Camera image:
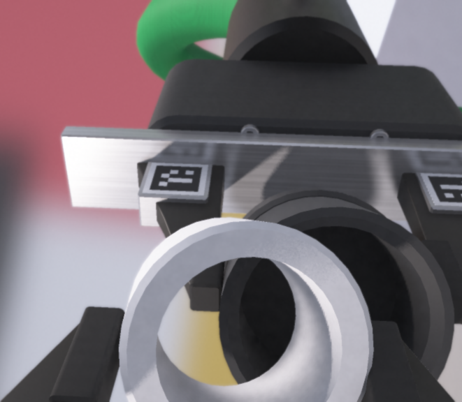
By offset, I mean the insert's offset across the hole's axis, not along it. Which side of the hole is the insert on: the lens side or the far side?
the lens side
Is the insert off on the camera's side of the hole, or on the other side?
the camera's side
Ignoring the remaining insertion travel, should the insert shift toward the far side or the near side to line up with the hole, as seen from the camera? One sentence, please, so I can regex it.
It should shift toward the far side.
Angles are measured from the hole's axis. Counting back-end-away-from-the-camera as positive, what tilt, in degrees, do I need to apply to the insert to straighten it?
2.8 degrees
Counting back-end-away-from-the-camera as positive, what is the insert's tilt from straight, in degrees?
-2.8 degrees
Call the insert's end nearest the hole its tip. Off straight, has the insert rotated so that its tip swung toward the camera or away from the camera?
Away from the camera
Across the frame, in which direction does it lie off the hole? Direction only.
left
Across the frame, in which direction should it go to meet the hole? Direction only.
right
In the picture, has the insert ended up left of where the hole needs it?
Yes
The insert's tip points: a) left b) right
a
